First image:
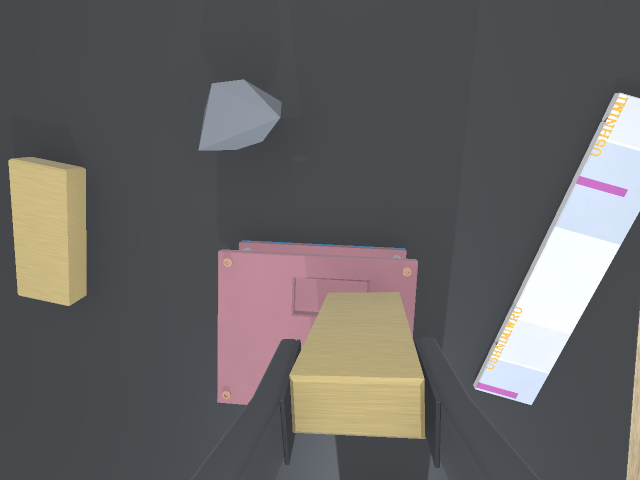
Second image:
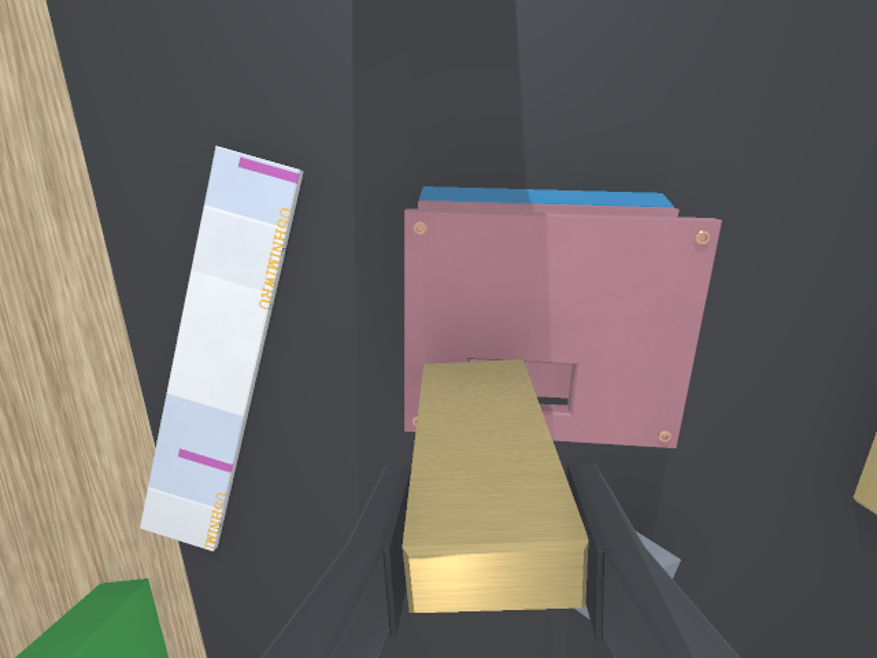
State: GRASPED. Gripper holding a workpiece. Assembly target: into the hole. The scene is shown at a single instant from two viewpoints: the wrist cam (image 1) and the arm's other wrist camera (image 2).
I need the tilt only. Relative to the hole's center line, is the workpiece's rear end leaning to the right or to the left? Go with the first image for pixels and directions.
Left
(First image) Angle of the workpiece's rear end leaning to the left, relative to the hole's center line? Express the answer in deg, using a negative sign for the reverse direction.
+4
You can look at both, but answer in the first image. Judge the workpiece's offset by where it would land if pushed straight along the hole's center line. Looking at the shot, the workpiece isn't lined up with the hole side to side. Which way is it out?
Right
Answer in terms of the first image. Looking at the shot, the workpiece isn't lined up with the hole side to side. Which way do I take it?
Left
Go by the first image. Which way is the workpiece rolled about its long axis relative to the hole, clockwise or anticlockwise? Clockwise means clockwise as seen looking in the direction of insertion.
Anticlockwise
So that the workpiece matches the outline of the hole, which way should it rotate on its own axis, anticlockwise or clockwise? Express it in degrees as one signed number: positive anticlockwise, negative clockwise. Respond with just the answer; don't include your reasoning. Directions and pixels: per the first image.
-5
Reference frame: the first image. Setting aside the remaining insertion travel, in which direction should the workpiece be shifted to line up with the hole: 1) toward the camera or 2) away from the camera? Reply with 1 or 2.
1
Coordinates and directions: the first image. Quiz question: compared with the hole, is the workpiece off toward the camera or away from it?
Away from it
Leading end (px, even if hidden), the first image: (363, 307)
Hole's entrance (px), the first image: (330, 298)
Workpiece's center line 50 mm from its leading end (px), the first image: (360, 347)
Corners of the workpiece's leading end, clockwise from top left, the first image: (330, 294), (396, 293), (397, 321), (332, 321)
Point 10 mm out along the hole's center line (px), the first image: (329, 304)
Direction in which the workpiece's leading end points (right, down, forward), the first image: [0.14, -0.11, 0.98]
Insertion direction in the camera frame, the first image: [0.08, -0.12, 0.99]
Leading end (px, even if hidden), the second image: (473, 381)
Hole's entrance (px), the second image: (520, 387)
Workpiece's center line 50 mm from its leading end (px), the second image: (482, 461)
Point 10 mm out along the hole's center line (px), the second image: (522, 399)
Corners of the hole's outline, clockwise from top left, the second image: (469, 360), (576, 365), (570, 413), (467, 407)
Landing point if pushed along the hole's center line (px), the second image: (474, 377)
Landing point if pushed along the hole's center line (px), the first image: (363, 305)
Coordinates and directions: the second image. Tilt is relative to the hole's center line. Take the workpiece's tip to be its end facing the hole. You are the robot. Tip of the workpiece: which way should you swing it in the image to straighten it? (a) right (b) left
a
